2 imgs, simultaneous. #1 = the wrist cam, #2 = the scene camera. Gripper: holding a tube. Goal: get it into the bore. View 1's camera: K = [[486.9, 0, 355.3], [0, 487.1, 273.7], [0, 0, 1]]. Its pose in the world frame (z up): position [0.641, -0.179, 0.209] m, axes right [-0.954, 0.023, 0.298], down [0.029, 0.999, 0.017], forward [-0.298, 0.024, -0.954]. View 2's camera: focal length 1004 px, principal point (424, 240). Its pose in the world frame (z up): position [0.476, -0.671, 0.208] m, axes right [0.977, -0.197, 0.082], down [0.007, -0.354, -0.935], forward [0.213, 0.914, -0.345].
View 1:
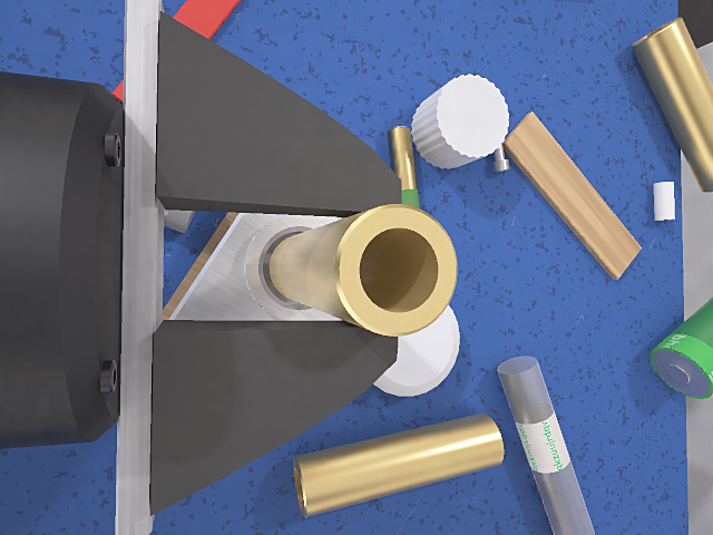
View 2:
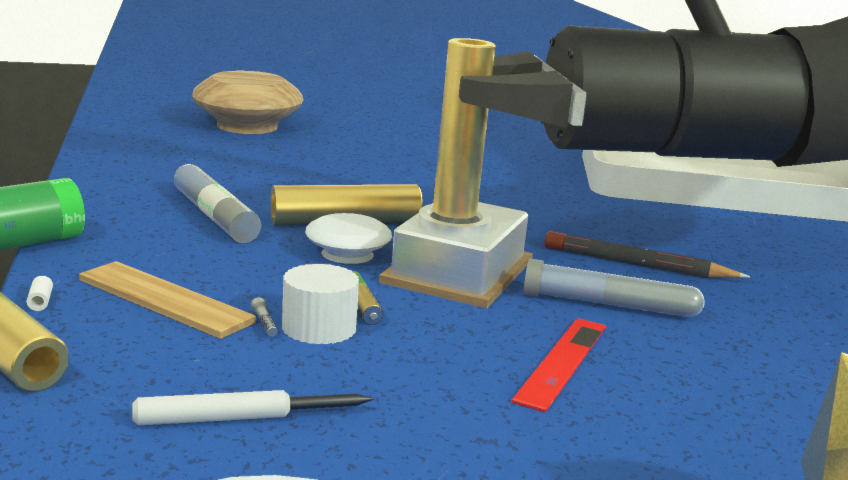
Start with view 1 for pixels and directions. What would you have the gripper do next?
It's lined up and straight, so push it straight in.
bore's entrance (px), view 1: (300, 268)
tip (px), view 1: (302, 268)
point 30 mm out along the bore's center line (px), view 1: (319, 268)
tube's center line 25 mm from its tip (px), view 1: (318, 268)
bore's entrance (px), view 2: (455, 214)
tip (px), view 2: (454, 211)
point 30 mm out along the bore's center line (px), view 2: (460, 160)
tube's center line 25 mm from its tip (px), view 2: (459, 166)
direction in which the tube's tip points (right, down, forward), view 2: [-0.09, 0.94, 0.34]
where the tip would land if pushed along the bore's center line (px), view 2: (454, 214)
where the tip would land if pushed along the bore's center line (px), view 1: (301, 267)
